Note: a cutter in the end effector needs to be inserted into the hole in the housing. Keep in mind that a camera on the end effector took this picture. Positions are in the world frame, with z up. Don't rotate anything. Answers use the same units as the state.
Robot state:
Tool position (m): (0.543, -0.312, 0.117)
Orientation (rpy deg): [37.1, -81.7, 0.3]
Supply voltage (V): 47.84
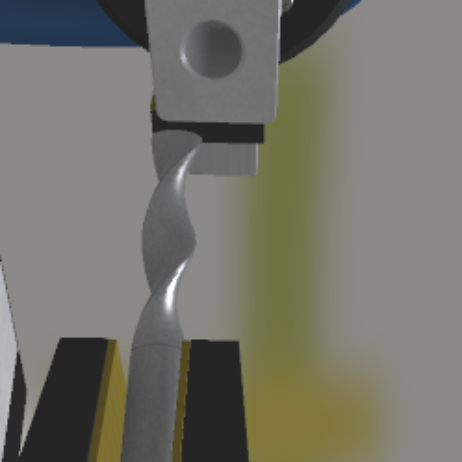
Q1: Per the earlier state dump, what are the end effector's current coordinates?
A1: (0.543, -0.312, 0.117)
